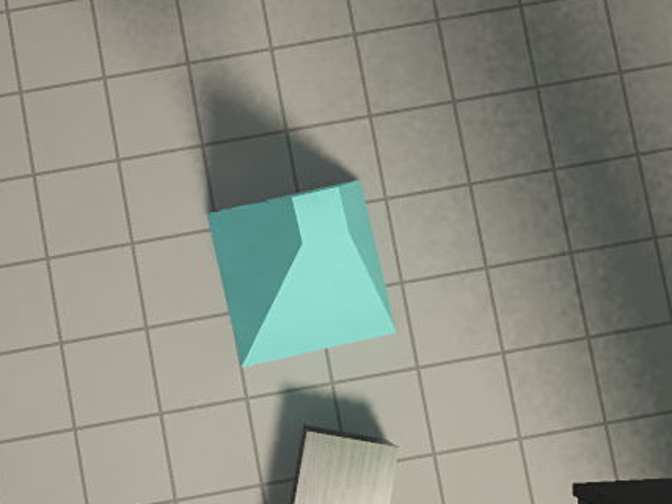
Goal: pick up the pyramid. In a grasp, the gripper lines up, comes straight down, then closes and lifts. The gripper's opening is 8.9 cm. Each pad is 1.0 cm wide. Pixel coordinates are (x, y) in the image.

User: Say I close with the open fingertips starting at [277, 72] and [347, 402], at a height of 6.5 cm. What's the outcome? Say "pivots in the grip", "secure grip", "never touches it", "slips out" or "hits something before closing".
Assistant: secure grip
